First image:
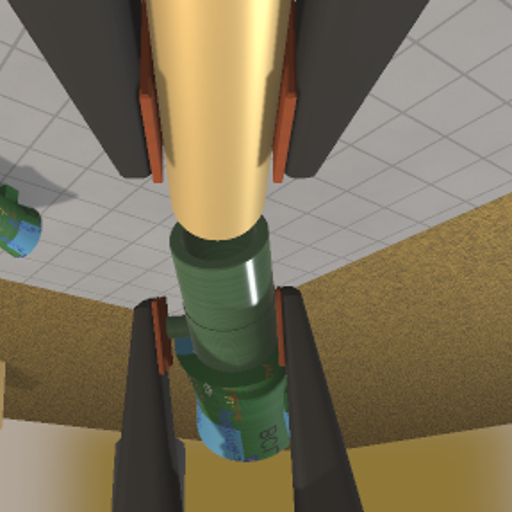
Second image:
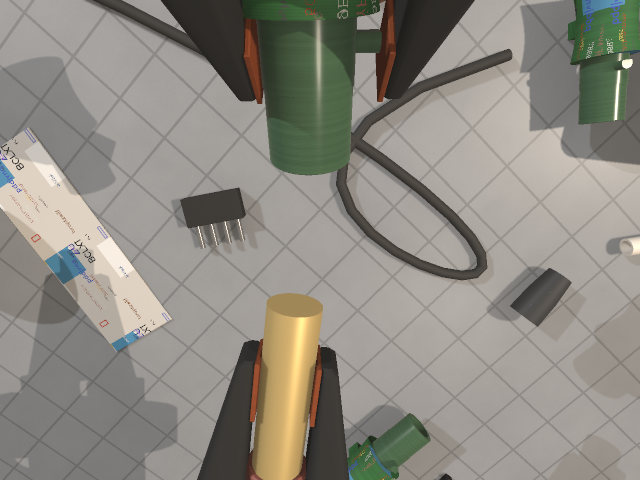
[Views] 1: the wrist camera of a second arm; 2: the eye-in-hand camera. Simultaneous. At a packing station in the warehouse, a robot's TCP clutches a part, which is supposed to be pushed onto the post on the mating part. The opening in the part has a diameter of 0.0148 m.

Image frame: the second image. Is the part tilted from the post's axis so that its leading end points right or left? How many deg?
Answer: Right, 7 deg

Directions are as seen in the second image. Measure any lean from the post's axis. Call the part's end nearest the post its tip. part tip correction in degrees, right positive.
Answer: -7

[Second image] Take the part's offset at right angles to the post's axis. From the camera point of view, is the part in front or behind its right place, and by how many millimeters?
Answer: Behind, 12 mm

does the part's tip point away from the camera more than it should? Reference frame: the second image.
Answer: yes

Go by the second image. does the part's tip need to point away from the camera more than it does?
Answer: no
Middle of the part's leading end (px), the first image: (218, 233)
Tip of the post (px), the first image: (217, 196)
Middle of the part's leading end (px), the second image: (310, 157)
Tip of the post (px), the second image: (295, 304)
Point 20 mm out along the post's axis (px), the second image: (304, 223)
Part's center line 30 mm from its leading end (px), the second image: (306, 18)
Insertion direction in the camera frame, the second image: [-0.12, 0.96, 0.26]
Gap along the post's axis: 34 mm
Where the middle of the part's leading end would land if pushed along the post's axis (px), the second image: (295, 286)
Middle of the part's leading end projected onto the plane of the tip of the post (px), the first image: (218, 123)

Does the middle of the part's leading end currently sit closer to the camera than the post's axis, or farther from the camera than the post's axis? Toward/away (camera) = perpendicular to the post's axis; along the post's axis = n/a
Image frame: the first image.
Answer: Farther

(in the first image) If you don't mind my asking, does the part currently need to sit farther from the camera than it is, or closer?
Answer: closer
